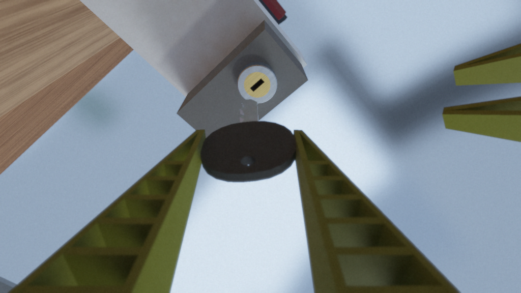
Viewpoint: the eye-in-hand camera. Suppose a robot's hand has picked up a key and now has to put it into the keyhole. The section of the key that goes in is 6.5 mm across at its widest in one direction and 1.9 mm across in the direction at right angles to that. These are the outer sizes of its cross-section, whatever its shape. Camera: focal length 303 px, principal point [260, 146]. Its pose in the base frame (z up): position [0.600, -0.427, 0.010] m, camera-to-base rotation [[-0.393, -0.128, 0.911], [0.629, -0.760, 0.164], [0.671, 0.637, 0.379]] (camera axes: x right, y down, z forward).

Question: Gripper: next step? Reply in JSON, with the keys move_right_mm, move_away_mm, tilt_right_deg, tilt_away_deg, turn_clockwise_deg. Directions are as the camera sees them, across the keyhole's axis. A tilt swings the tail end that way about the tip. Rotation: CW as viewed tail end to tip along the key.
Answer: {"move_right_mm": 3.2, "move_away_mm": 3.0, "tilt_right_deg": -2, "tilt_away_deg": -2, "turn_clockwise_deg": -37}
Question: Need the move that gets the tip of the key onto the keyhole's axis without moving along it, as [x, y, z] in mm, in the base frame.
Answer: [0.0, 0.0, 4.4]
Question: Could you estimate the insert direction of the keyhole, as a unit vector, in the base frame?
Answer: [0.85, 0.53, 0.00]
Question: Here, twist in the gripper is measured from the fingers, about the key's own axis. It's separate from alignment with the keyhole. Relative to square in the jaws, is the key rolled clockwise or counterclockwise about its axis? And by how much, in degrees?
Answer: Counterclockwise, 5 degrees
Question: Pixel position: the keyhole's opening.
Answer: [257, 85]
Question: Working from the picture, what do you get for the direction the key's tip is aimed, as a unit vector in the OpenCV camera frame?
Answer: [-0.03, -0.55, 0.84]
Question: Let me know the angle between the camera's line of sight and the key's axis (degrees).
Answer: 25 degrees
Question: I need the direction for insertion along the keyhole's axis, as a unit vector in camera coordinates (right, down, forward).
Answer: [0.00, -0.51, 0.86]
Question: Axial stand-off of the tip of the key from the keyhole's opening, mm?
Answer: 27.9 mm
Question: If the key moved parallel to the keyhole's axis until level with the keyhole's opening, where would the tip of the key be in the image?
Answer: [250, 78]
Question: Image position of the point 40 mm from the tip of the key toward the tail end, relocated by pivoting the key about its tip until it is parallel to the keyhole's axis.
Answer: [243, 158]
